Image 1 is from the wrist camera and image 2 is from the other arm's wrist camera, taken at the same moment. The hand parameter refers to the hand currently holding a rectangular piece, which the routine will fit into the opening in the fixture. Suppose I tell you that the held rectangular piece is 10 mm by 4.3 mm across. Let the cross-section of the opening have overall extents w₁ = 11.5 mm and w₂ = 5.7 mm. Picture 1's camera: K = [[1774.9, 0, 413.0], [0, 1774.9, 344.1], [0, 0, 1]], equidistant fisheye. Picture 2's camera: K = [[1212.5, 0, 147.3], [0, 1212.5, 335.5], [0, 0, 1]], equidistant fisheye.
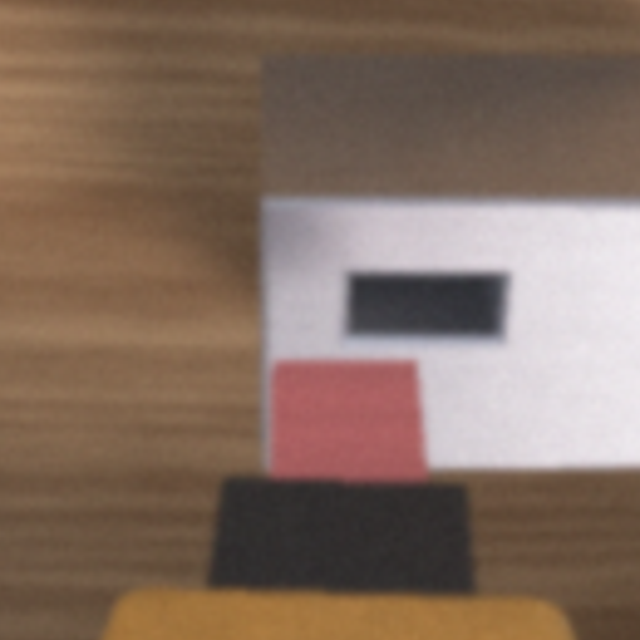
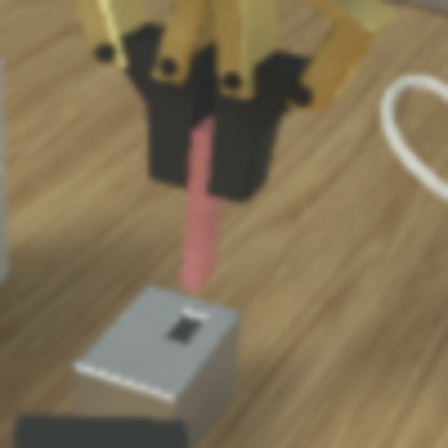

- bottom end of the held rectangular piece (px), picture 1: [344, 384]
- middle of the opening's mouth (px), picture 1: [425, 309]
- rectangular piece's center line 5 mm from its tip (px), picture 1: [345, 426]
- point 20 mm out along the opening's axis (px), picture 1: [450, 477]
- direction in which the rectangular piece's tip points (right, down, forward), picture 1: [-0.05, -0.55, 0.83]
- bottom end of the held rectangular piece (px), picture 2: [198, 279]
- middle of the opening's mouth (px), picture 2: [185, 326]
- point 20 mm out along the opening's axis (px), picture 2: [189, 253]
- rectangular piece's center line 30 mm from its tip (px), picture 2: [208, 164]
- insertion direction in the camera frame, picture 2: [-0.03, 0.81, 0.58]
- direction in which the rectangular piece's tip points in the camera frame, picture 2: [-0.05, 0.82, 0.57]
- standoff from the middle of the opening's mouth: 9.3 mm
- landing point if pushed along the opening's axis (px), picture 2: [195, 313]
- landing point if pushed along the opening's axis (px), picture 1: [338, 311]
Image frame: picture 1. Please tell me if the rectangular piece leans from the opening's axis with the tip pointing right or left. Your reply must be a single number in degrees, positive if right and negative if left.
1
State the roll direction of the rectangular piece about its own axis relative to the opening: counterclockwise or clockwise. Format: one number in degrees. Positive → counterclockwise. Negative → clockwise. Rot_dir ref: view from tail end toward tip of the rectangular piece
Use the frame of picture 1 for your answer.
0
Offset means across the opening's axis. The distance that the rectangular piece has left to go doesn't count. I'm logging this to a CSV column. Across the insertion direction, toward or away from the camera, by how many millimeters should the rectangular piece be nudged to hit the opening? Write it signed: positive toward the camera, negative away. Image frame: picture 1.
-0.7
